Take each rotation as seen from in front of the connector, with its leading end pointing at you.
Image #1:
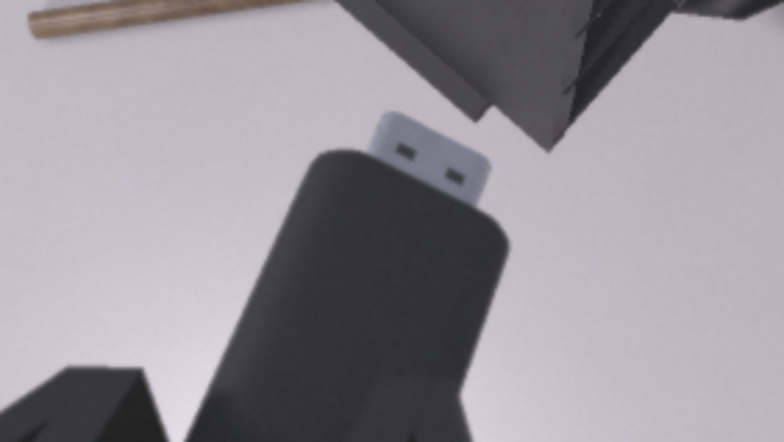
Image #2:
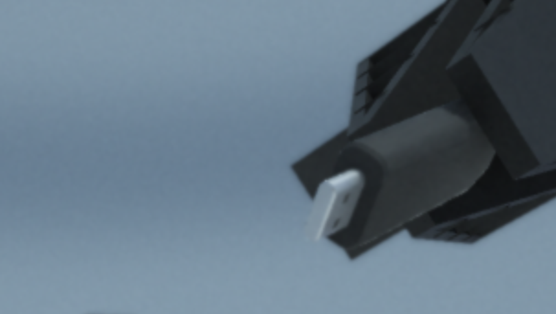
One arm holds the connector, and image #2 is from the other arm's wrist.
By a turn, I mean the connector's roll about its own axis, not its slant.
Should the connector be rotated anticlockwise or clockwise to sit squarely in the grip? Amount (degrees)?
clockwise, 31.7°
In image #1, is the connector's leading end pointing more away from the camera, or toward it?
away
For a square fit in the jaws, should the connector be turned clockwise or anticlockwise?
clockwise
